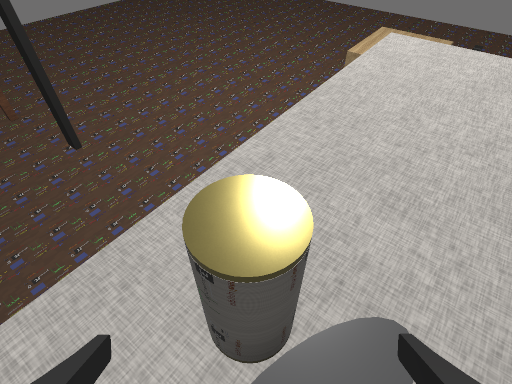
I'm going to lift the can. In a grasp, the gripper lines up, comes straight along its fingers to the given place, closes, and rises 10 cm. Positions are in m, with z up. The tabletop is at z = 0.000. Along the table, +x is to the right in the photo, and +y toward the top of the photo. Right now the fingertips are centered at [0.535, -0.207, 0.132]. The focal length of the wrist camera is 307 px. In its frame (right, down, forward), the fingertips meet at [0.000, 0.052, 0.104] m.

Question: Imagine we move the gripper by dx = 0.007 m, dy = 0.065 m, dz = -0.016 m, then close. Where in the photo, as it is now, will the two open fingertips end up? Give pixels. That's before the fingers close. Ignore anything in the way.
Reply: [175, 224] and [360, 223]

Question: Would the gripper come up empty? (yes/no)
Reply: no

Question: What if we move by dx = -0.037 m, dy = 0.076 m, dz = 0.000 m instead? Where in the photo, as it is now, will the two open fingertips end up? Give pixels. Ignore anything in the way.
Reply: [88, 187] and [277, 187]
